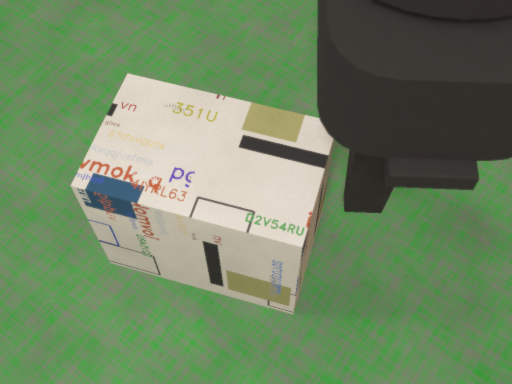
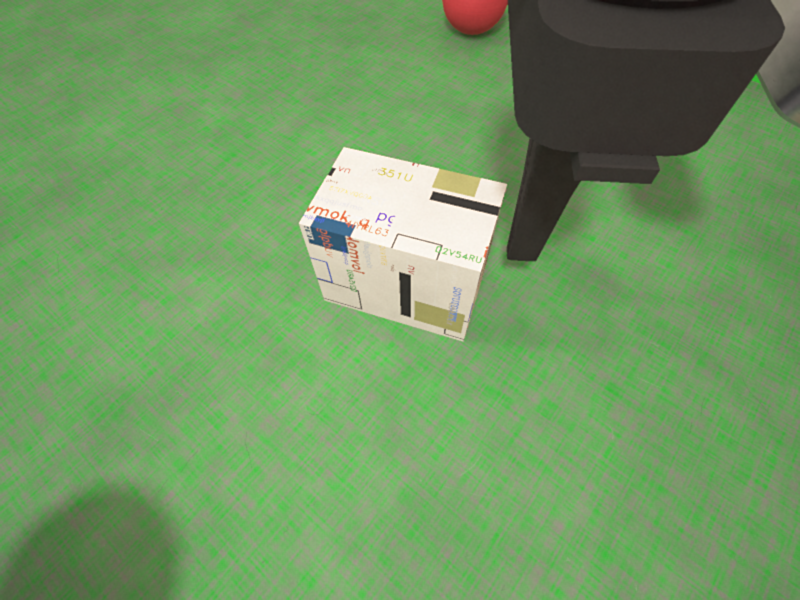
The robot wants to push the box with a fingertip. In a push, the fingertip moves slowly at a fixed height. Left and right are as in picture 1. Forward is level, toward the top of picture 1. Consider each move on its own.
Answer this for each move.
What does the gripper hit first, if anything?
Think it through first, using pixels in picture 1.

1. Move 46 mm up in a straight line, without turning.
Path of the gripper's tip: (362, 205) to (380, 143)
Height above the table: 35 mm to 80 mm
Nothing is in the way.
Answer: Nothing

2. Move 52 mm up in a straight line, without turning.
Path of the gripper's tip: (362, 205) to (383, 132)
Height above the table: 35 mm to 87 mm
Nothing is in the way.
Answer: Nothing
